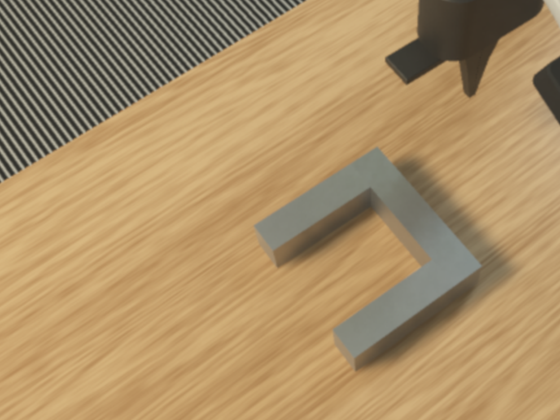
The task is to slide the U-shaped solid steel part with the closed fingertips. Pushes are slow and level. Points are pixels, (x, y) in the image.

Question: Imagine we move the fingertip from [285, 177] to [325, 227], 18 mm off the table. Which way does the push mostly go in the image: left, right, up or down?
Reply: down

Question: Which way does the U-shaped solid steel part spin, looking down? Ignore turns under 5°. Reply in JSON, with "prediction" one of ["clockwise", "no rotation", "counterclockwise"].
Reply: {"prediction": "counterclockwise"}
